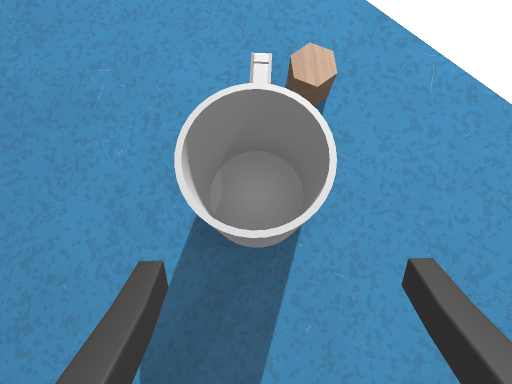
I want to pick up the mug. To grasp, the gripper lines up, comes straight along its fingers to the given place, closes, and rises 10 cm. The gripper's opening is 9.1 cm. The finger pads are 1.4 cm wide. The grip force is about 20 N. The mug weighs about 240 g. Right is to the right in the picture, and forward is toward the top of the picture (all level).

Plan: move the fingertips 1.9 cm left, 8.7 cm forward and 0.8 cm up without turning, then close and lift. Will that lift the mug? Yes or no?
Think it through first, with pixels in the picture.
Open fingertips: [128, 60] and [346, 57]
Their height above the table: 13.0 cm
Way in: clear.
Between the pads: nothing. They close 4.3 cm to the side of it.
Answer: No

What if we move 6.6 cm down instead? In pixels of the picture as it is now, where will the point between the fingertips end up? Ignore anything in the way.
[276, 270]

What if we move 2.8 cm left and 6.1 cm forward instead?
[216, 125]

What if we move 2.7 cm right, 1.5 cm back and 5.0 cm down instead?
[328, 299]

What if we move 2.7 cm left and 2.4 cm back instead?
[212, 341]

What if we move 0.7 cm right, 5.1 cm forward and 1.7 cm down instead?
[296, 160]

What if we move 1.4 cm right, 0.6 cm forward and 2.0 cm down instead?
[313, 258]

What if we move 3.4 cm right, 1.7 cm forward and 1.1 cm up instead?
[382, 225]
